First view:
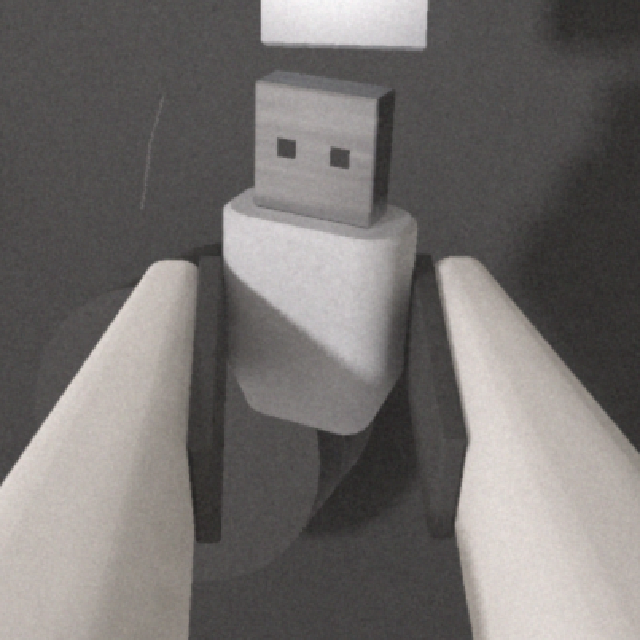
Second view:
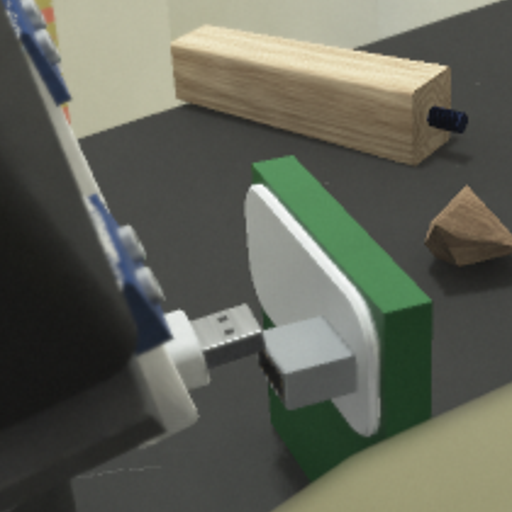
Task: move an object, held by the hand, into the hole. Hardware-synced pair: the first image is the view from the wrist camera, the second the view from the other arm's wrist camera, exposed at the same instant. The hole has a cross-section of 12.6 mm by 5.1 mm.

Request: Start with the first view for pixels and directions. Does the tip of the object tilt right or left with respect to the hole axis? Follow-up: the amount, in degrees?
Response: right, 2°

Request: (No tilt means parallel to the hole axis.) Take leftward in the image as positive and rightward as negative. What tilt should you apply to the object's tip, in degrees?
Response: 2°

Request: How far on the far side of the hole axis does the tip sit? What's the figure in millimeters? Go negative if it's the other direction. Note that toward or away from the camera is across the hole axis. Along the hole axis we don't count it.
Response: -11.9

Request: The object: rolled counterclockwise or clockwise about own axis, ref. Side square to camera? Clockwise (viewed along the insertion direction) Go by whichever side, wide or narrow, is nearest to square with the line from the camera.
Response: counterclockwise

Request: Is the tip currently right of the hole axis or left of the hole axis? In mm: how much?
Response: left, 2.8 mm

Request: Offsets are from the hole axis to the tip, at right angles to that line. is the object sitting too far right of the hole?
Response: no

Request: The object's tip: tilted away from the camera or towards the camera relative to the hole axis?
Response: towards

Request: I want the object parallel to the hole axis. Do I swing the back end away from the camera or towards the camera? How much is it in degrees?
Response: towards, 10°

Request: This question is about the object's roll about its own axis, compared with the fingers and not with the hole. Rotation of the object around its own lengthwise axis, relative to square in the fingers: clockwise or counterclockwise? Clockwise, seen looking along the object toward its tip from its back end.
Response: counterclockwise
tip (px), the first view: [325, 84]
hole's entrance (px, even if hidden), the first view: [356, 45]
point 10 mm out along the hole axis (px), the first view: [353, 148]
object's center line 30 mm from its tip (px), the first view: [313, 373]
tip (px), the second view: [257, 325]
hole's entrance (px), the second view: [270, 371]
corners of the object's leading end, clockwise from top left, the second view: [246, 302], [262, 330], [267, 349], [251, 321]
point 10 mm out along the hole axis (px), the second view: [222, 384]
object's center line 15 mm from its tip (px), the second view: [181, 350]
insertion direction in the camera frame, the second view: [0.88, -0.23, 0.42]
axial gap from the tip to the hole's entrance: 2.5 mm
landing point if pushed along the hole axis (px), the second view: [269, 322]
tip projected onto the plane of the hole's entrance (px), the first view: [325, 55]
